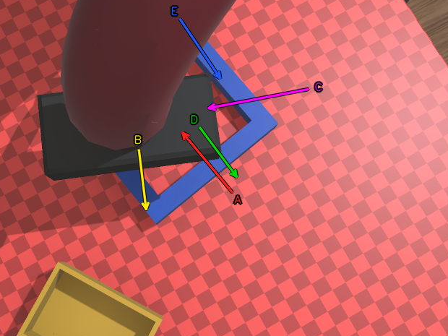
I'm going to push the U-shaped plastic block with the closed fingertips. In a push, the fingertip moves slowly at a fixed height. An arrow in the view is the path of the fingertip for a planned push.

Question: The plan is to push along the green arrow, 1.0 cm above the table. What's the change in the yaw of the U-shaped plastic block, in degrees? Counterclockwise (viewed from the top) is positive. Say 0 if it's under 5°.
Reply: -16
